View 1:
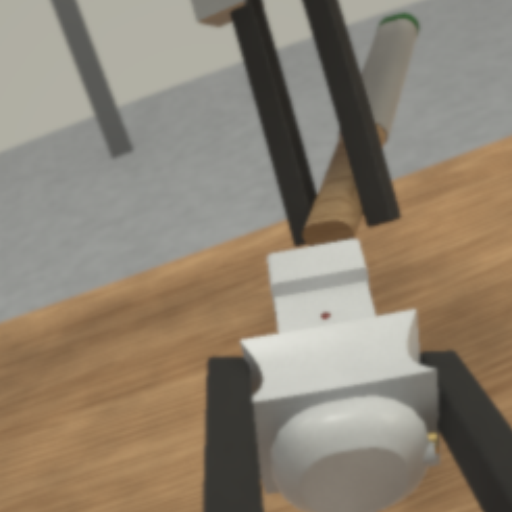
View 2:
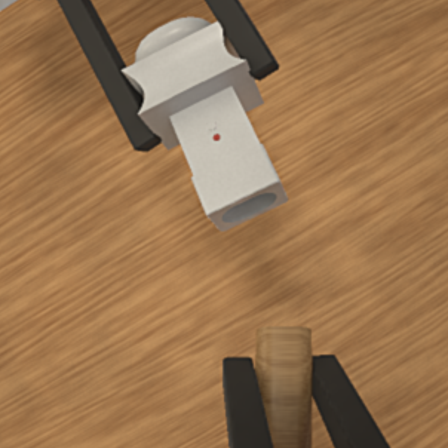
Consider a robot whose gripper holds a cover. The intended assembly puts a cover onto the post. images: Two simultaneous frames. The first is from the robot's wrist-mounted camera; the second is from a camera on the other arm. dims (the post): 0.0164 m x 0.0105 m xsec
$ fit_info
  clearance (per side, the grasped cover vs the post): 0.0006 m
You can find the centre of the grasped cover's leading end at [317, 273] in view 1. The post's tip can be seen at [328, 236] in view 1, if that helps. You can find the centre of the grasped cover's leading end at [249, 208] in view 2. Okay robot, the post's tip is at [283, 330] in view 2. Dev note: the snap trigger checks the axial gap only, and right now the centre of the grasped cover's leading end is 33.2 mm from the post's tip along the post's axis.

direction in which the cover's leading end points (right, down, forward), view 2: [0.34, 0.87, -0.37]
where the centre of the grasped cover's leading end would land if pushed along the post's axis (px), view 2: [248, 318]
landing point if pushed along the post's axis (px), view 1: [344, 194]
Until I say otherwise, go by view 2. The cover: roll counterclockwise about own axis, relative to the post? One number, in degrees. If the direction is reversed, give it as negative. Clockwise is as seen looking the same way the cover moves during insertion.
-14
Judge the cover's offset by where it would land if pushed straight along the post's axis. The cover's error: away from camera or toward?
Toward the camera.
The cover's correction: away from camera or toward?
Away from the camera.
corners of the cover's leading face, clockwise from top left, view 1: [266, 253], [358, 237], [365, 293], [277, 308]
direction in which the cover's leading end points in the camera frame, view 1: [0.00, -0.49, 0.87]
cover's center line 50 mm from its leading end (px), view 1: [342, 412]
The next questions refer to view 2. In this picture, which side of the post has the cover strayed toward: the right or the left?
It has strayed toward the left.
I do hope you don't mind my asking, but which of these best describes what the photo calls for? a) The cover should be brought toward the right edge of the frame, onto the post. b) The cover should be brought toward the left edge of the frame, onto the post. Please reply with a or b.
a
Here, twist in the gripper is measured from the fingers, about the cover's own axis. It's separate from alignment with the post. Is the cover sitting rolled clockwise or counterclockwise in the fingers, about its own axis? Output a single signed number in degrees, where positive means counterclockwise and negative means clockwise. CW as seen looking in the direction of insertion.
11
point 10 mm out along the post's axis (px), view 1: [320, 258]
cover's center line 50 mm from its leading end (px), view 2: [192, 81]
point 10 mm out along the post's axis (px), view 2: [283, 298]
